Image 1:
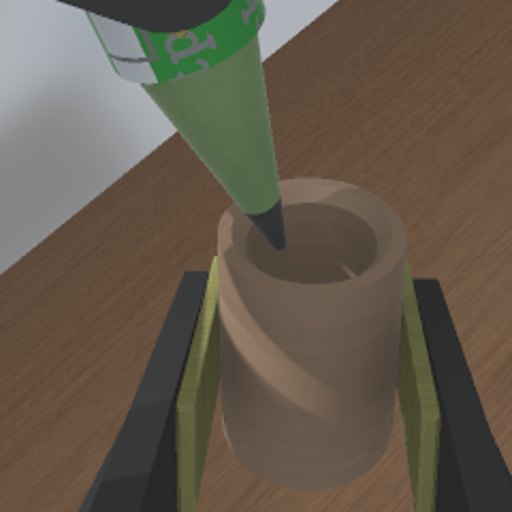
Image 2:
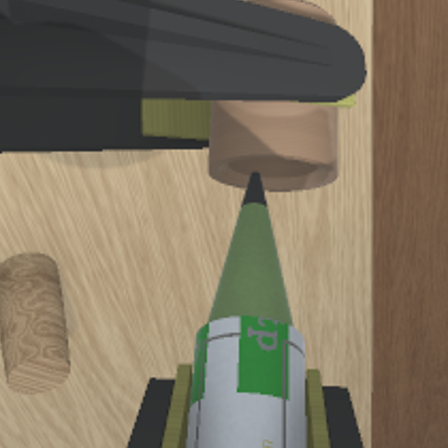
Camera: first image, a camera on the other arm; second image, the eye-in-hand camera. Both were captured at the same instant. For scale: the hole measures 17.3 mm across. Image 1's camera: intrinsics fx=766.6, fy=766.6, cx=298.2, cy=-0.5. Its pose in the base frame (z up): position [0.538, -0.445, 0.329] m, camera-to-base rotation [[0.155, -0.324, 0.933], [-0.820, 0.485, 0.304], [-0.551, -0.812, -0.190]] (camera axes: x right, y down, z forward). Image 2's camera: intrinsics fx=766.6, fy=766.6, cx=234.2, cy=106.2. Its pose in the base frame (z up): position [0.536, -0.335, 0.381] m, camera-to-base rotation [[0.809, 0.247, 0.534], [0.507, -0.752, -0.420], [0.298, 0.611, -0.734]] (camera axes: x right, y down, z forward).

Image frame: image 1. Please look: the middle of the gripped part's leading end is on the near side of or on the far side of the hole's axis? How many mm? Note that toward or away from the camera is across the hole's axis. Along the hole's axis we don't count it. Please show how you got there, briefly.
Image 1: leading end at (279, 244), hole at (311, 229)
Image 2: leading end at (255, 174), hole at (272, 174)
Let g be the gap along the axis, d the offset away from image 1's camera, and s the offset to the right in image 1
s ≈ -4.0 mm
In image 1 it looks -1.9 mm out along the axis: 0.81 g + 0.59 d + 0.01 s = -1.9
In image 2 it looks -3.0 mm across the axis (right is positive): 0.87 d - 0.49 s = -3.0
Solving: g = 1.9 mm, d = -5.7 mm
Final answer: 5.7 mm to the near side
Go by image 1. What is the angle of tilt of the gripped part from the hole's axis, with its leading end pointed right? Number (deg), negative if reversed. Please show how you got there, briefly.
Leading end at (279, 244)
30 mm back along its center line: (194, 45)
If it were straight, that would be at (281, 14)
The difference has a component of 84.0 px left
At about 9.37 px/mm, that's 84.0 / 9.37 = 9.0 mm
Its rear end leans asin(9.0 / 30) = 17° that way, so its leading end points right
Final answer: 17
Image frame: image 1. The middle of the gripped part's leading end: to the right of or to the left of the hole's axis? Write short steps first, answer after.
Leading end at (279, 244), hole at (311, 229)
Gap along the axis ≈ 1.9 mm
Pushed straight in, it lands at (279, 257)
Its miss has a component of 31.5 px left
Scale that way ≈ 7.9 px/mm
Offset = 31.5 / 7.9 = 4.0 mm
Final answer: left
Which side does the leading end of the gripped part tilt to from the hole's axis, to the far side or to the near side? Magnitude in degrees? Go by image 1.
10° to the far side
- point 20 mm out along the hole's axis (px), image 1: (315, 90)
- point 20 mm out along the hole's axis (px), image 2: (269, 282)
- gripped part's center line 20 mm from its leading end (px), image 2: (252, 273)
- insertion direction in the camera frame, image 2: [0.04, -0.93, 0.36]
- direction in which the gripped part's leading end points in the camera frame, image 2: [0.05, -0.75, 0.66]
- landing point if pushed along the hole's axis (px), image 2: (255, 164)
